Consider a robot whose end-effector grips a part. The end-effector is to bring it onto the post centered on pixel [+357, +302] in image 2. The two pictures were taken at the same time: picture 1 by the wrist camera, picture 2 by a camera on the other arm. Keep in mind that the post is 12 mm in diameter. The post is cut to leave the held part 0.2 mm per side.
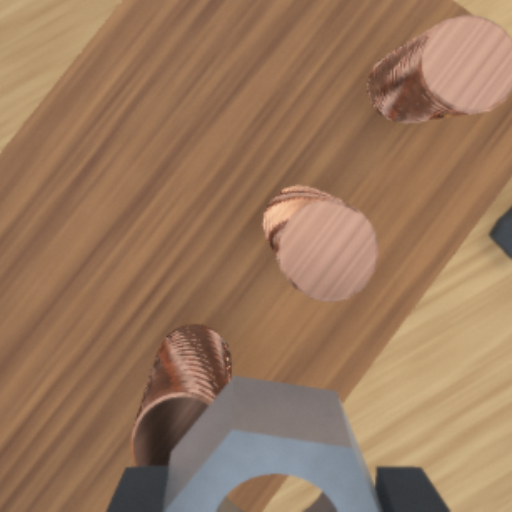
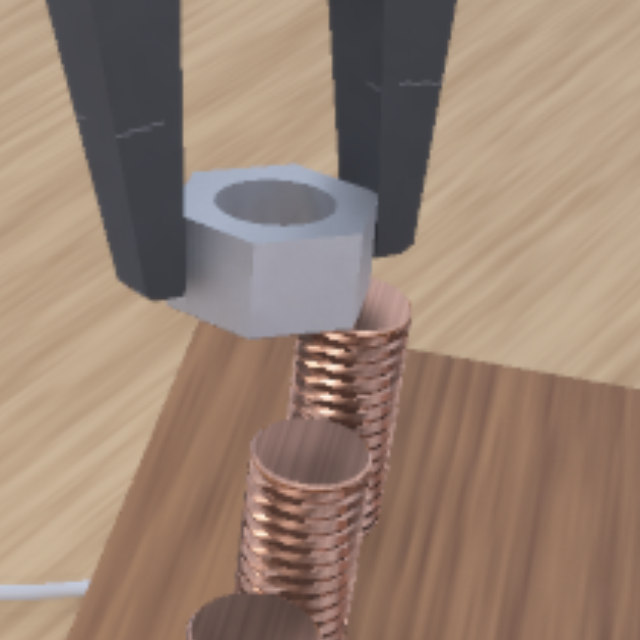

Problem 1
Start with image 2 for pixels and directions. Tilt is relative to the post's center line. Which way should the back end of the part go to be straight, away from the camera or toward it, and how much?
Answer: Toward the camera, 7 degrees.

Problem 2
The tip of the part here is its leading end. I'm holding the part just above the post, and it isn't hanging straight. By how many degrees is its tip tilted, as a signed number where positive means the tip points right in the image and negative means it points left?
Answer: 2°

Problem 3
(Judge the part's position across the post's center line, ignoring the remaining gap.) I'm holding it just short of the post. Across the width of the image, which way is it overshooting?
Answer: To the left.

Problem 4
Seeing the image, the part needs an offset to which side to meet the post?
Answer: The right

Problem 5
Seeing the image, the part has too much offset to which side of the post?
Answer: The left

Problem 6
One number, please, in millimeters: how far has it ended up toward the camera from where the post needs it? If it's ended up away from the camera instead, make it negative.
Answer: +4.3 mm

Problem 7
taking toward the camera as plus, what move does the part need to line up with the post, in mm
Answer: -4.3 mm

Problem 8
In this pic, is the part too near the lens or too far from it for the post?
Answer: Too near
